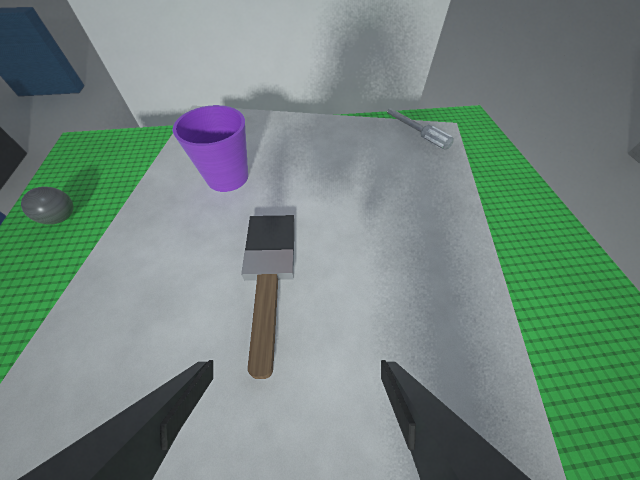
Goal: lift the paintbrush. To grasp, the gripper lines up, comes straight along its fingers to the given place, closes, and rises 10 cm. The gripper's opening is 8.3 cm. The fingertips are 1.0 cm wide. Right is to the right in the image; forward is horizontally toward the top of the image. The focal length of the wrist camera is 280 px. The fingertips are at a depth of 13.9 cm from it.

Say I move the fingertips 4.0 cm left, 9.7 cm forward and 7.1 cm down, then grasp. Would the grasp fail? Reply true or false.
true
